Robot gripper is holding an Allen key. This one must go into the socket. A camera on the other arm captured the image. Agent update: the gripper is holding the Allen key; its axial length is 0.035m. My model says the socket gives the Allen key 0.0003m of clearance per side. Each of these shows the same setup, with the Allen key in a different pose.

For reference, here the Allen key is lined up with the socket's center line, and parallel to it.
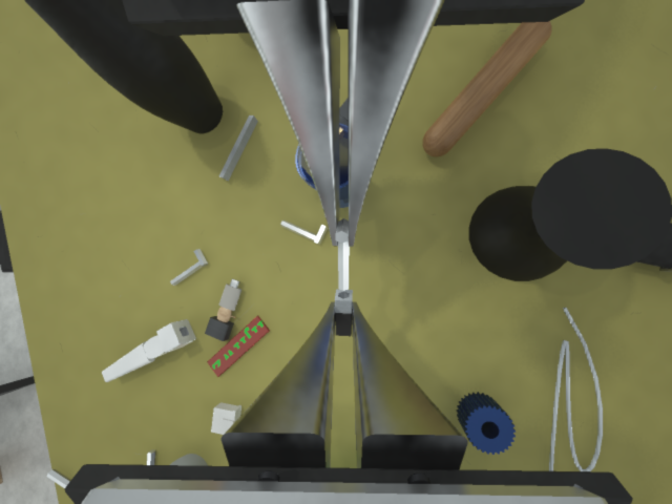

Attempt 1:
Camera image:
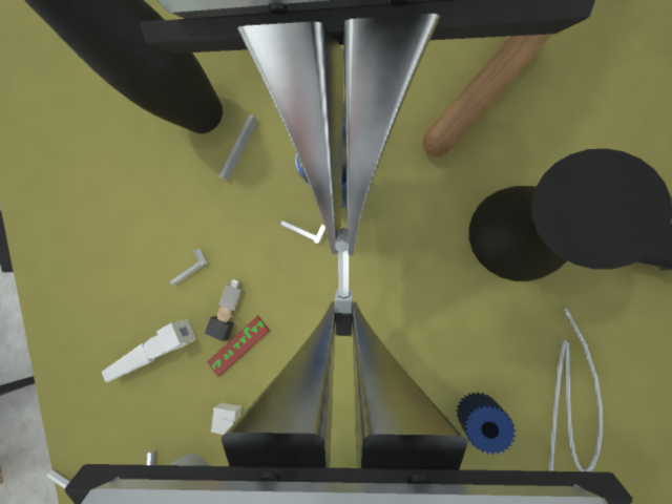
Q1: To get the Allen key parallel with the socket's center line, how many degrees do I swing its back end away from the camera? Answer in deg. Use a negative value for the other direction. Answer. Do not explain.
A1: 0
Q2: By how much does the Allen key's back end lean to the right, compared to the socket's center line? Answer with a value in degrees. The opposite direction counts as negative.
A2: 0
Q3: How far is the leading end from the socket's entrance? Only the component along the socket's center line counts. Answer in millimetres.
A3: 0.1 mm

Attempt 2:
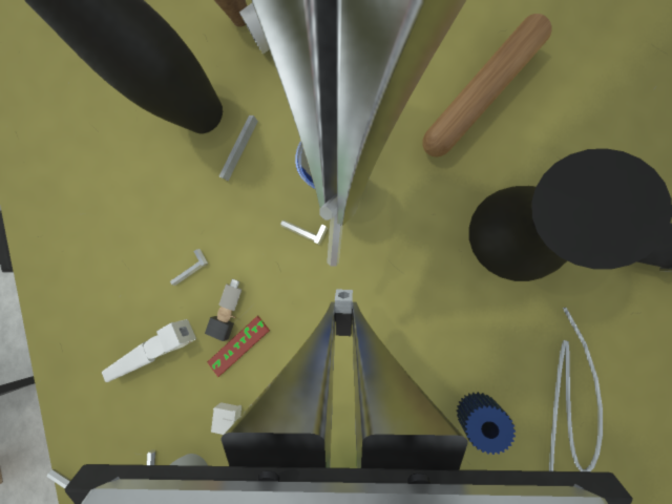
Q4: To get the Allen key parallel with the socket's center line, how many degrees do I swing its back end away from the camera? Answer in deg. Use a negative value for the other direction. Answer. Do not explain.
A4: 11
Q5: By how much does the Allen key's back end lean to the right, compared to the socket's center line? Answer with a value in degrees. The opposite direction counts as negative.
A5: 5
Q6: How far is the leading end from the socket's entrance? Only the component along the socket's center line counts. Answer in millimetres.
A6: 18.1 mm

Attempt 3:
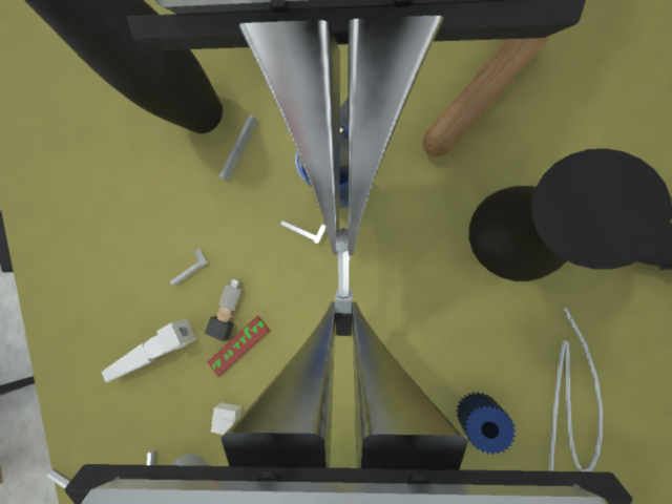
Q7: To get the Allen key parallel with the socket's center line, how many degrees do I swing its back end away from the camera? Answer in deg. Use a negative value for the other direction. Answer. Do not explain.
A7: 0
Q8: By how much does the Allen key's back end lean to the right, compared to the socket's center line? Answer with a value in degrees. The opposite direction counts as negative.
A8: 0
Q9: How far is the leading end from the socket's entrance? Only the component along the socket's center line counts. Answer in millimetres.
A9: 0.2 mm

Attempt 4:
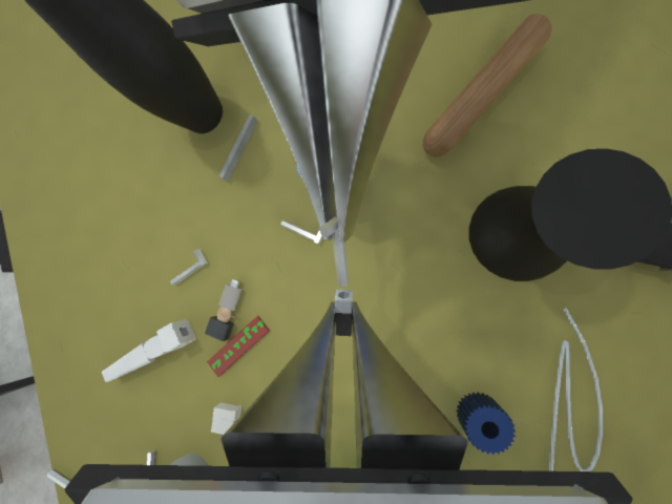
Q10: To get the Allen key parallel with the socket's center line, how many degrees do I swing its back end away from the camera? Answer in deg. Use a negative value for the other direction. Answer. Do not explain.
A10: -2
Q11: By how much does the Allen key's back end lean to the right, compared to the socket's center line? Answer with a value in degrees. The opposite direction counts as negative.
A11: -6
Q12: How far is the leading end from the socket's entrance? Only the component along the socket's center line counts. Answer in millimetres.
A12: 5.5 mm

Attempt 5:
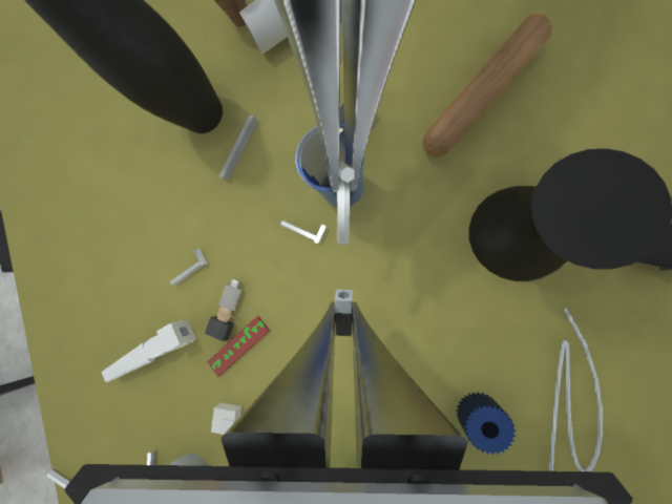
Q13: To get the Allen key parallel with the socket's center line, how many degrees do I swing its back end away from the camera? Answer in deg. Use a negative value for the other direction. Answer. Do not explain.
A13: 0
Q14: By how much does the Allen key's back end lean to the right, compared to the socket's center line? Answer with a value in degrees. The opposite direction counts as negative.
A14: 0
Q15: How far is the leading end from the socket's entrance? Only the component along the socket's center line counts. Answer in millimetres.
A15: 28.3 mm

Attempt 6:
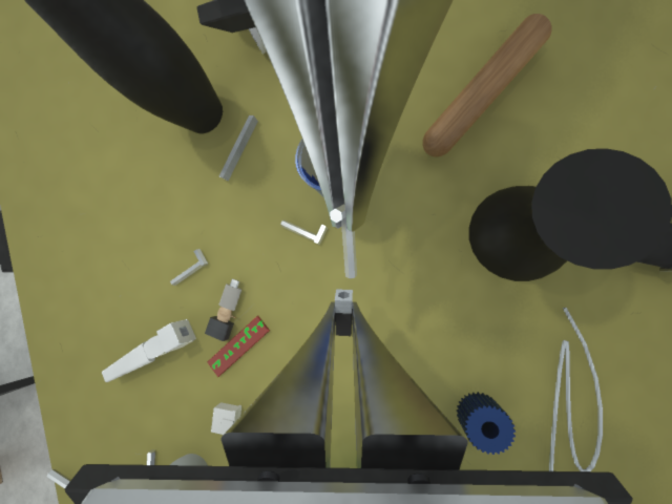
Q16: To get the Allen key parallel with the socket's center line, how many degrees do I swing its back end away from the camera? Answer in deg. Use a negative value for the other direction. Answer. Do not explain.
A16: -6
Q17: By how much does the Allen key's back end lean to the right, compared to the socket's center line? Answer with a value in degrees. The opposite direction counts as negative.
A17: -4
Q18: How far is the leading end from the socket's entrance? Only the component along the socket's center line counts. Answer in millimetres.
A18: 11.5 mm

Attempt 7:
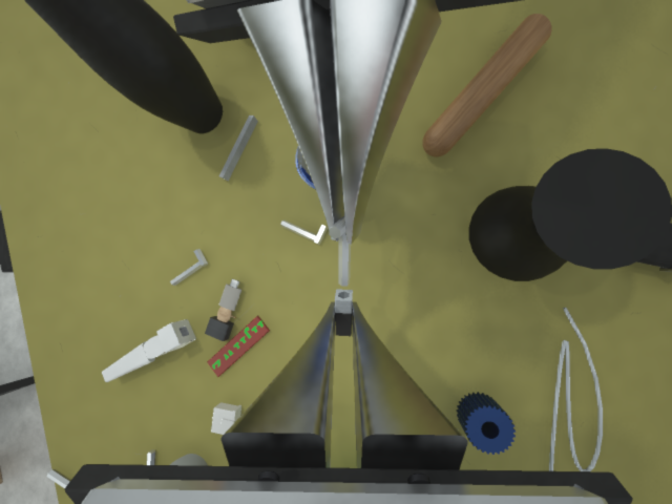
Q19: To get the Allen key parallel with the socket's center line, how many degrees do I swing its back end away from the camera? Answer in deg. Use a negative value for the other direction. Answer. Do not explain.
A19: 1
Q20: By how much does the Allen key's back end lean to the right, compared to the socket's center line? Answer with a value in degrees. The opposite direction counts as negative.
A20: 1
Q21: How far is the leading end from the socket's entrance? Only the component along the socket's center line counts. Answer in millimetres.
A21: 5.8 mm
